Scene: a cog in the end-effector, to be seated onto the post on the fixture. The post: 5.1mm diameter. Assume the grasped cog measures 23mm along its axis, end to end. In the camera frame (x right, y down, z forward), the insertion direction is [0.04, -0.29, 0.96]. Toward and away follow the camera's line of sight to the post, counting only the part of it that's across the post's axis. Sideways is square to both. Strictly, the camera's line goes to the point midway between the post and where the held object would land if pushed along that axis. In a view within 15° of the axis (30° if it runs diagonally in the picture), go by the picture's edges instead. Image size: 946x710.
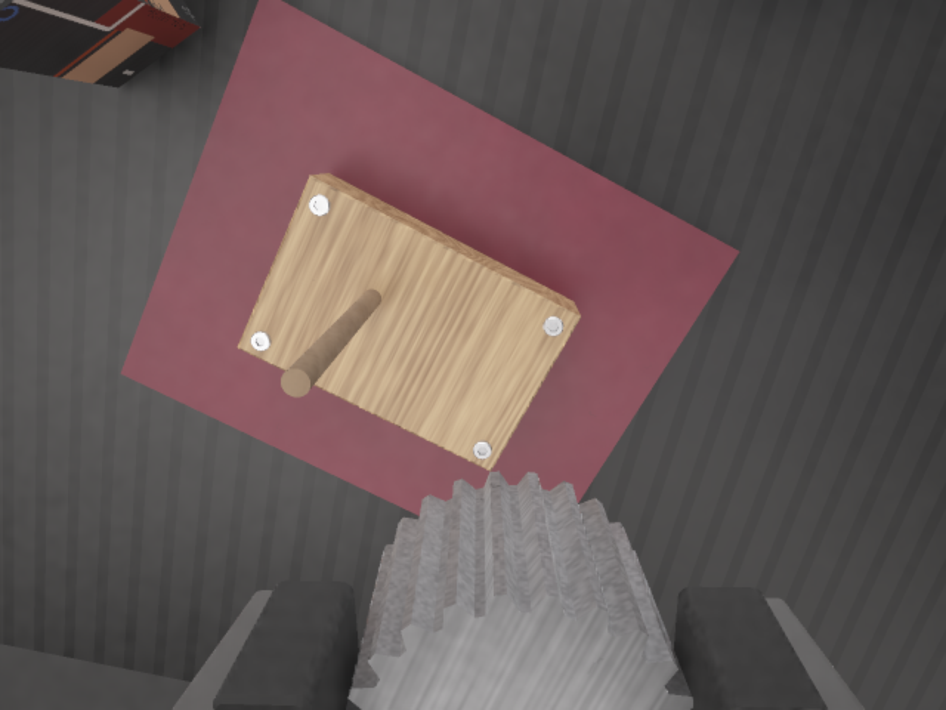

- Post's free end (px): (295, 383)
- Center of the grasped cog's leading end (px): (508, 589)
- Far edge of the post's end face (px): (291, 396)
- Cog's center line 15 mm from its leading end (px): (514, 681)
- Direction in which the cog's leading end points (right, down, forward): [0.01, -0.29, 0.96]
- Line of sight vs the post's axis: 26.0 degrees
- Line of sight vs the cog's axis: 36.6 degrees
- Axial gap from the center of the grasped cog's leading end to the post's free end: 33.2 mm
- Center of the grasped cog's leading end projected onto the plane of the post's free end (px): (506, 468)
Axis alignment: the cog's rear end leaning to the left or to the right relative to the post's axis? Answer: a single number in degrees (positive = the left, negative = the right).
-1.8
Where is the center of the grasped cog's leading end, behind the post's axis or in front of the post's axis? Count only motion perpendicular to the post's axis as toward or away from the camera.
Behind
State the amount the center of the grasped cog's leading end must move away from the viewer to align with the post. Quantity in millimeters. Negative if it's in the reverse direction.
-1.6
